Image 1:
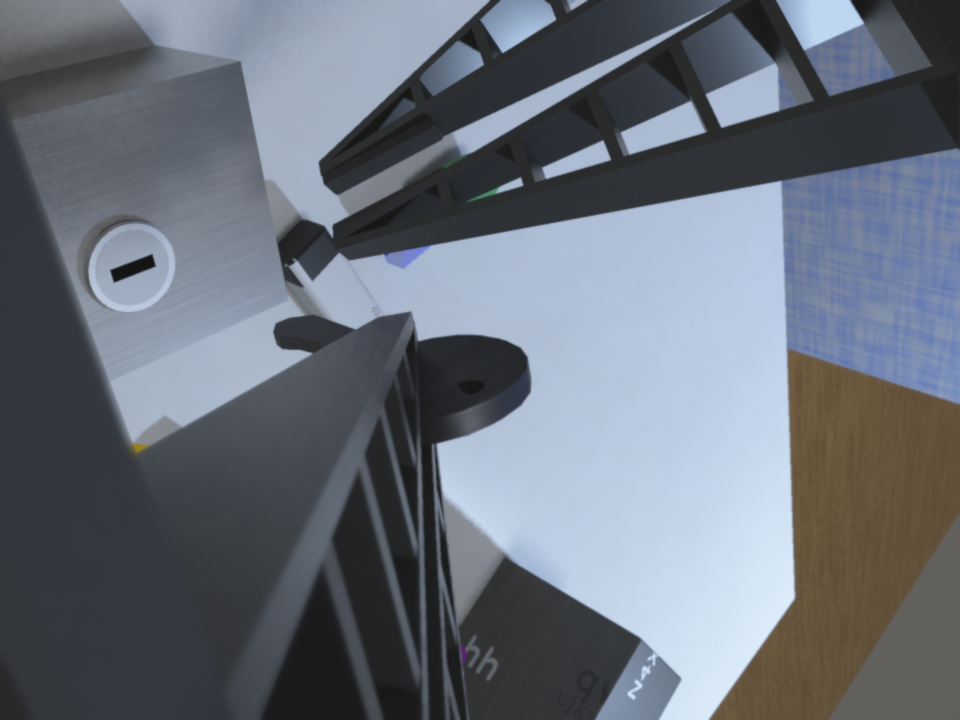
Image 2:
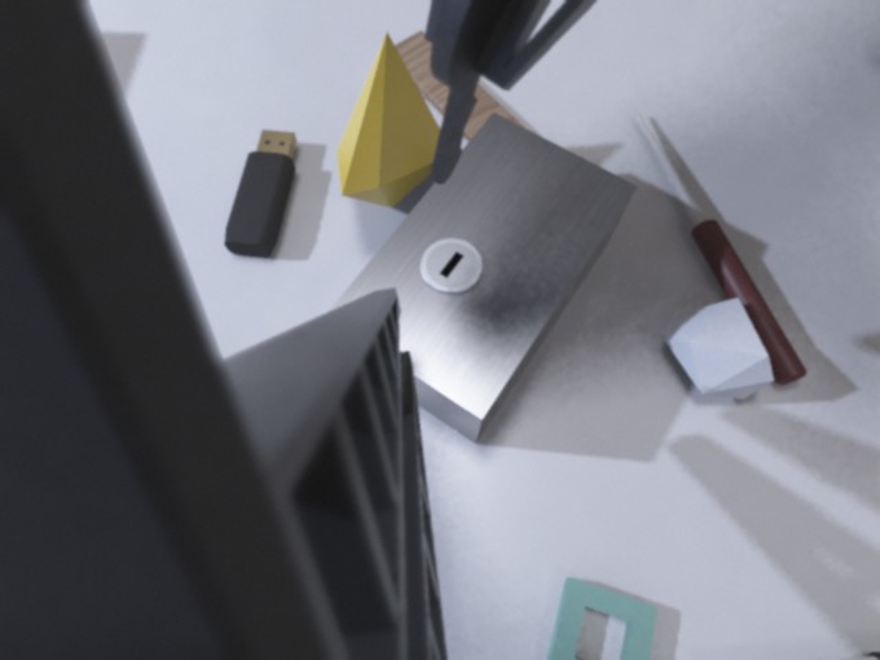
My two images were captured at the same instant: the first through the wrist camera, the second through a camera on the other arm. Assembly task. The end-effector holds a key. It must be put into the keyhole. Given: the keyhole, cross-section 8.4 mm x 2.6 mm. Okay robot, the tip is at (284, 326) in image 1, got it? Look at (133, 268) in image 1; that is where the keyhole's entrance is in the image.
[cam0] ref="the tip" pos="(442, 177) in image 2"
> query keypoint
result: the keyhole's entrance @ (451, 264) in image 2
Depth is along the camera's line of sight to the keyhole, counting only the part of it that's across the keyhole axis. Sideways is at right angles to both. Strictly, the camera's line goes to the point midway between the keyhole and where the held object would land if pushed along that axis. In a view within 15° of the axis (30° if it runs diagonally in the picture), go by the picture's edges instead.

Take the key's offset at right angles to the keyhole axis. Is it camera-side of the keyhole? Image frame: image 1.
No.

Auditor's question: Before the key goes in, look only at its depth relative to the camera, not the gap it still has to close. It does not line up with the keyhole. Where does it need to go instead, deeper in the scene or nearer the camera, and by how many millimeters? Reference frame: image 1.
Nearer the camera, 2.8 mm

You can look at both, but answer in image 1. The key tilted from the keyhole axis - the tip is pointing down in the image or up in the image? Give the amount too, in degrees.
down, 2 deg

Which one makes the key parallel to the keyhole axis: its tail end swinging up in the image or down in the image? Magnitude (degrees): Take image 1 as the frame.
down, 2 deg

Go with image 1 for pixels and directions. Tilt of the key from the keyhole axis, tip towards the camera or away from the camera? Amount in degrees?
away, 9 deg

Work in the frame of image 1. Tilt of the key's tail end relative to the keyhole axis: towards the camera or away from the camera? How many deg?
towards, 9 deg
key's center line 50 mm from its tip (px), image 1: (490, 407)
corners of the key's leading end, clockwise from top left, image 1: (275, 323), (289, 317), (292, 330), (279, 336)
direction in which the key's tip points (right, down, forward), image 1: [-0.63, -0.21, 0.74]
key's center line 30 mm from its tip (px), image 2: (474, 58)
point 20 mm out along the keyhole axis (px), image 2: (452, 224)
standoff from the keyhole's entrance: 41.5 mm
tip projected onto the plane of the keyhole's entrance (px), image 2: (443, 274)
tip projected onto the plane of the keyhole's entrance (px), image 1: (151, 262)
